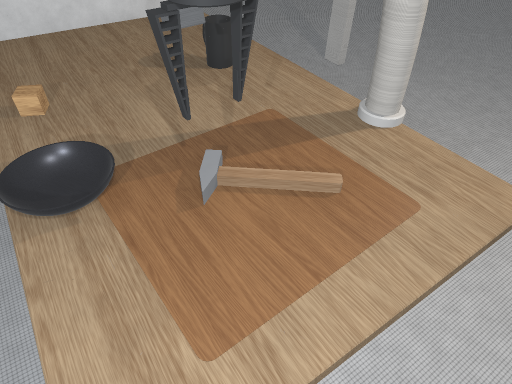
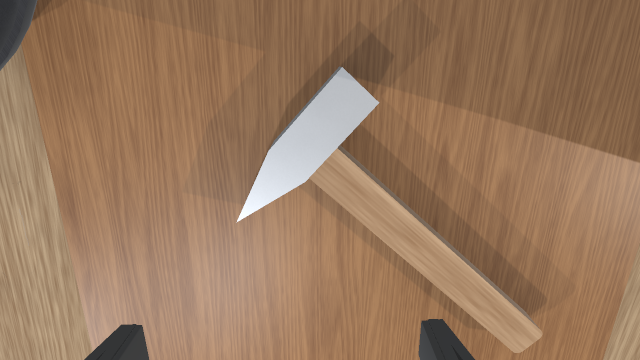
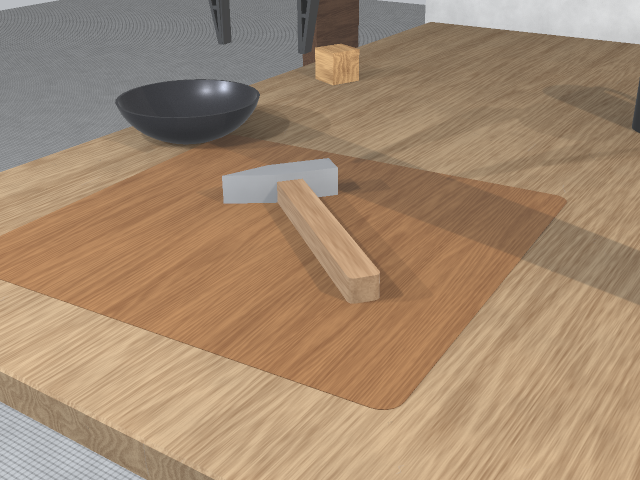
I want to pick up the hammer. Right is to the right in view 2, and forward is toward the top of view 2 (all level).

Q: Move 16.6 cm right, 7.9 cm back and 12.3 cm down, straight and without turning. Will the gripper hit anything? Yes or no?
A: Yes

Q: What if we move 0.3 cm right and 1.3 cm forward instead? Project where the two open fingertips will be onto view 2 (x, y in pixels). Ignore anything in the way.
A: (149, 299) and (434, 295)

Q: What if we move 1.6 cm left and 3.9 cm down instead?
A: (151, 262) and (346, 258)
